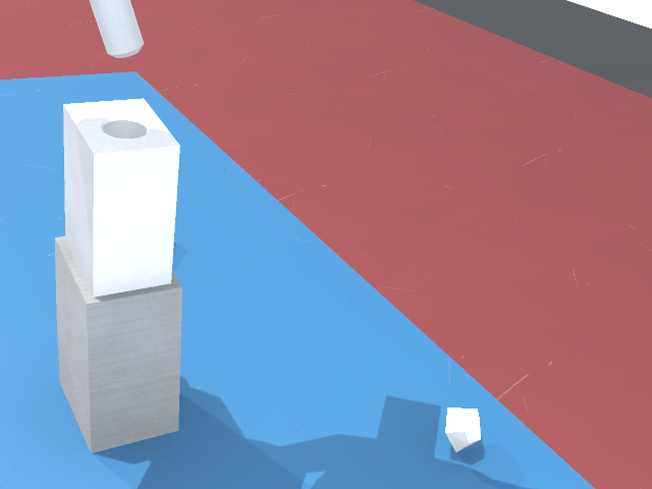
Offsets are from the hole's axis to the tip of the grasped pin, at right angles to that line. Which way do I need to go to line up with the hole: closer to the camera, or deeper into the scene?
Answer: Deeper into the scene.

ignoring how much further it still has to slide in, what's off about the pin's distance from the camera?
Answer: it's too close

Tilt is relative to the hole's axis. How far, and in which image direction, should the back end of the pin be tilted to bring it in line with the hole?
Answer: 19.2° to the right

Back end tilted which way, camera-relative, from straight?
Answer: Away from the camera.

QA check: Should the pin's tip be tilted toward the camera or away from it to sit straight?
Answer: The tip should be tilted 4.7° away from the camera.

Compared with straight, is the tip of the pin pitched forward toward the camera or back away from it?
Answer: The tip is pitched forward toward the camera.
